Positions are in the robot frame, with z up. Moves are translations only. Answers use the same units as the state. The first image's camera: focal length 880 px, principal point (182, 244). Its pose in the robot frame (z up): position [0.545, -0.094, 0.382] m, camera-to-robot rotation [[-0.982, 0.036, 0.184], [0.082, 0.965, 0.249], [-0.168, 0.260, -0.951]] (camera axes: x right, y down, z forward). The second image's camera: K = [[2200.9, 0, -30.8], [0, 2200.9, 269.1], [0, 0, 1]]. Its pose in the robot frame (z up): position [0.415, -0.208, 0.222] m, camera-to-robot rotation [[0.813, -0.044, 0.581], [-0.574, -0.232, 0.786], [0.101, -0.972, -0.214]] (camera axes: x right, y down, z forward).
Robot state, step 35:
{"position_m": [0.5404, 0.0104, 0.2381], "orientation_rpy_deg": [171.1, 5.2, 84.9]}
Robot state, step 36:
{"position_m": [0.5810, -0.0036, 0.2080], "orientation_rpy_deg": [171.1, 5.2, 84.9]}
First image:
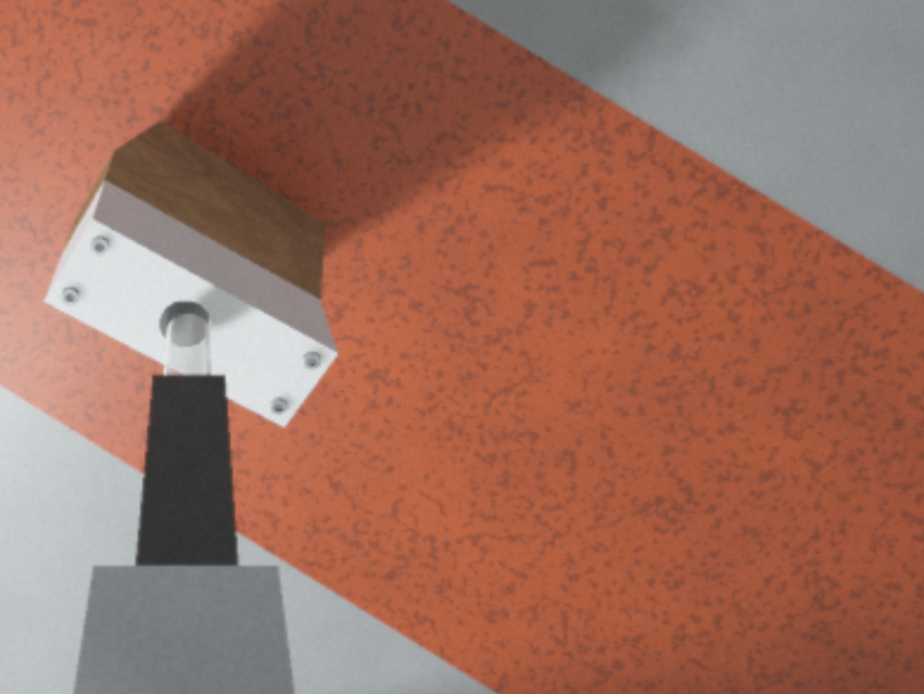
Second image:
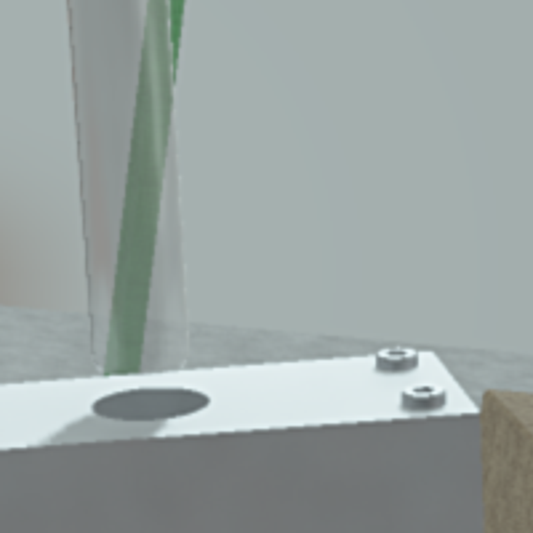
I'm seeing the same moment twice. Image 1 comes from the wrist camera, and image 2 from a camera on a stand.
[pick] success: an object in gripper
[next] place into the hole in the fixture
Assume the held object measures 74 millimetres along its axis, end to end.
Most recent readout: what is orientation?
[171.1, 5.2, 84.9]
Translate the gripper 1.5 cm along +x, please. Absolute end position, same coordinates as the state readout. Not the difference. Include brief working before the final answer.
Now at [0.5810, -0.0036, 0.2080]
Move by [0.0150, 0.0000, 0.0000]
x: 0.5810 + 0.0150 = 0.5960
y: -0.0036 + 0.0000 = -0.0036
z: 0.2080 + 0.0000 = 0.2080
Answer: [0.5960, -0.0036, 0.2080]
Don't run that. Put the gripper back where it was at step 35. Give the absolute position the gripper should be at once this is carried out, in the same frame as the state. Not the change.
[0.5404, 0.0104, 0.2381]
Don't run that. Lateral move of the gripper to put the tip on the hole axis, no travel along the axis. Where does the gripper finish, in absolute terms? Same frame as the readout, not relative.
[0.5820, -0.0036, 0.2081]
